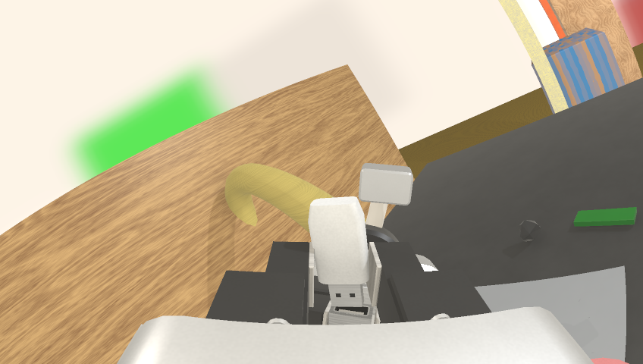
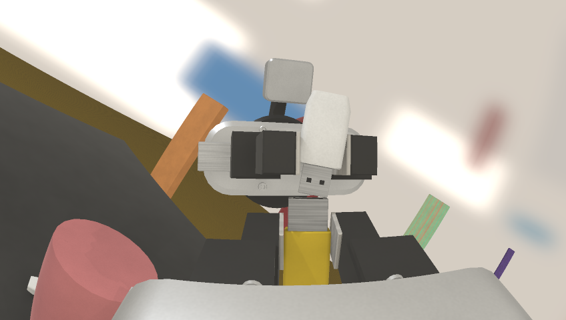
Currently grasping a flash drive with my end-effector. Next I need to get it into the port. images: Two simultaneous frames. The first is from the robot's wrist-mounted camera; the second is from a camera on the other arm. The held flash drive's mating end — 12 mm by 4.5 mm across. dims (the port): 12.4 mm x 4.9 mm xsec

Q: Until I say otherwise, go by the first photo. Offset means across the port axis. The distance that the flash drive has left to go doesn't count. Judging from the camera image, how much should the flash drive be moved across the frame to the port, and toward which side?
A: 1.6 mm toward the right

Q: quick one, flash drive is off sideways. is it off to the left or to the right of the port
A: to the left

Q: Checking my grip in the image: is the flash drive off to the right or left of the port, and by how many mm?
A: Left, 1.6 mm

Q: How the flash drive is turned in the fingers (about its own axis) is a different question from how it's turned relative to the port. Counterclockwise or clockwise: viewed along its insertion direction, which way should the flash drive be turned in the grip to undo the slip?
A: It should be turned counterclockwise in the grip.

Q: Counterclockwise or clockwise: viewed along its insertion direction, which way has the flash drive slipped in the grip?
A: It has slipped clockwise in the grip.

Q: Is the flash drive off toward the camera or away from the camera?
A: away from the camera

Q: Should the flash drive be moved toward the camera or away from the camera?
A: toward the camera

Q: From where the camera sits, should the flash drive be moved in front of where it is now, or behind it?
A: in front

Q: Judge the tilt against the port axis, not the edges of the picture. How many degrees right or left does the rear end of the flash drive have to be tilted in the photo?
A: 10° right.

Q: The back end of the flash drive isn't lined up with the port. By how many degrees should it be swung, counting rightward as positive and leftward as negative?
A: +10°

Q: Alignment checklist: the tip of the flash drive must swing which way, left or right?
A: left
